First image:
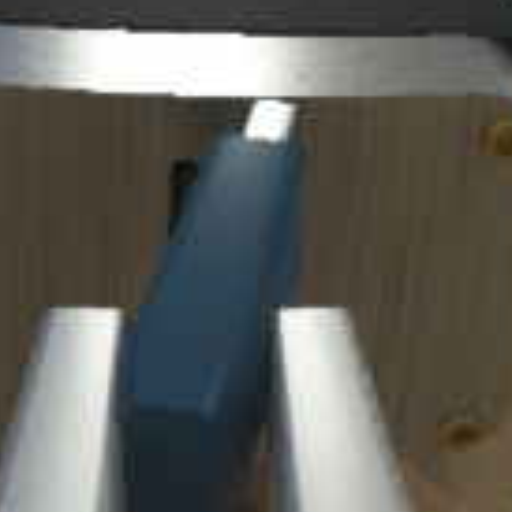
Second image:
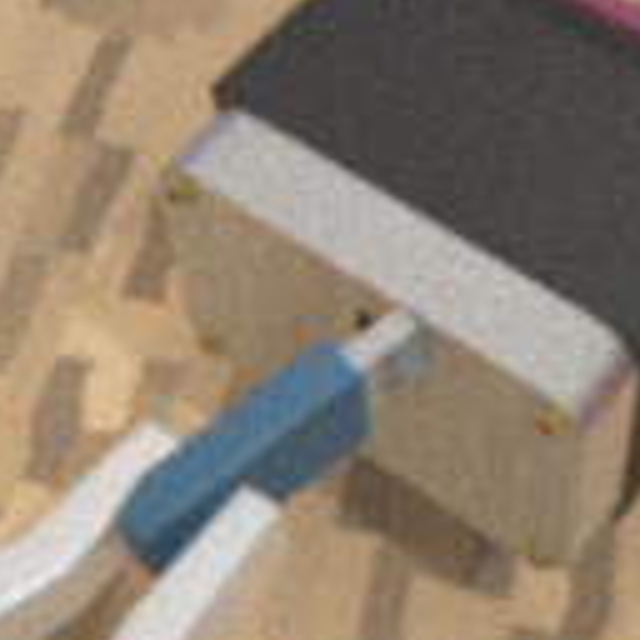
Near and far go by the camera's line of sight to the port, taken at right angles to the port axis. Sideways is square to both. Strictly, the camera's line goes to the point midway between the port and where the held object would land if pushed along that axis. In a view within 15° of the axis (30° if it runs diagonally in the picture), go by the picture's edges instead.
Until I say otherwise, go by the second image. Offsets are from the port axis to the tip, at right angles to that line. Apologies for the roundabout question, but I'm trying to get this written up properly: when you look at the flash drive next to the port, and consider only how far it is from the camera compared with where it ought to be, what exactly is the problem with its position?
It's too close to the camera
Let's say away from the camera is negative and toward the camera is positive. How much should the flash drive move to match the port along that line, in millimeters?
-11 mm
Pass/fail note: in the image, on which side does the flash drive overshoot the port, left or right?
Right
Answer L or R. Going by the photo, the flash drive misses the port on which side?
R
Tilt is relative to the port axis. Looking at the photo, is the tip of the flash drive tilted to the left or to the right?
To the right.
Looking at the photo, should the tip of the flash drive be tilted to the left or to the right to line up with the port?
To the left.
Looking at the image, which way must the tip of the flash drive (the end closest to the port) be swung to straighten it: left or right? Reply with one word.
left
